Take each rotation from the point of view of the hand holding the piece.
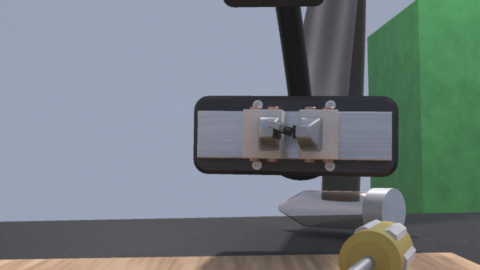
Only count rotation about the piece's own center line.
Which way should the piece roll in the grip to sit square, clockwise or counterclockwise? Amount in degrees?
19 deg clockwise

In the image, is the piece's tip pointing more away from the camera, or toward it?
toward
